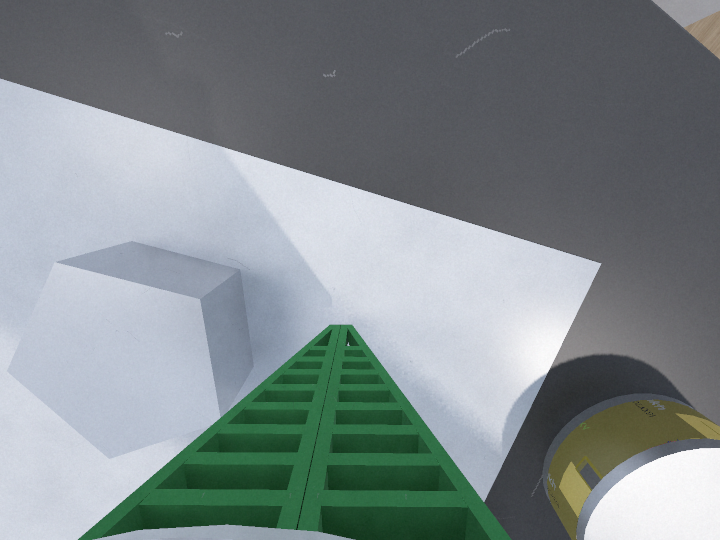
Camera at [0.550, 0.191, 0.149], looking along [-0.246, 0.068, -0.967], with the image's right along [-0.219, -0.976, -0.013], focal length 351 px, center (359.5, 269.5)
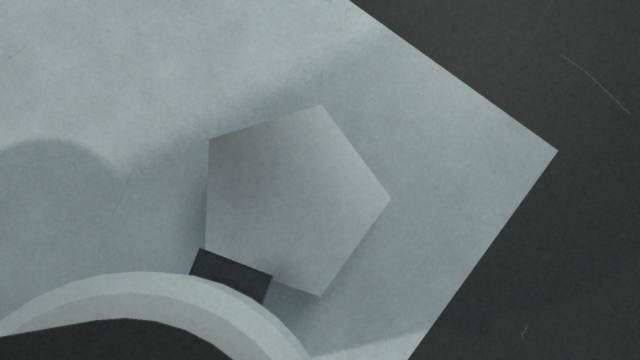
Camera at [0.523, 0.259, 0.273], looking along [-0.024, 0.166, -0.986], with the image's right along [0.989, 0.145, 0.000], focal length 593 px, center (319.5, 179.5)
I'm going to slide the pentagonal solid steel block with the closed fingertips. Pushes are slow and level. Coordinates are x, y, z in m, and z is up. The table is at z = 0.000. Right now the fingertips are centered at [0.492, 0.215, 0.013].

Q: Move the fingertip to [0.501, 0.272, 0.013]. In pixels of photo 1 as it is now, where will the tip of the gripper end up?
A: [205, 335]

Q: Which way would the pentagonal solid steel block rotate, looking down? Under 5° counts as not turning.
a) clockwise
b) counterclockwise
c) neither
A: c

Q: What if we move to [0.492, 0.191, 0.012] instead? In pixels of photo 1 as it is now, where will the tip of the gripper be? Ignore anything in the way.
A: [396, 317]

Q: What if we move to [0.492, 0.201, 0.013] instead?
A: [373, 323]
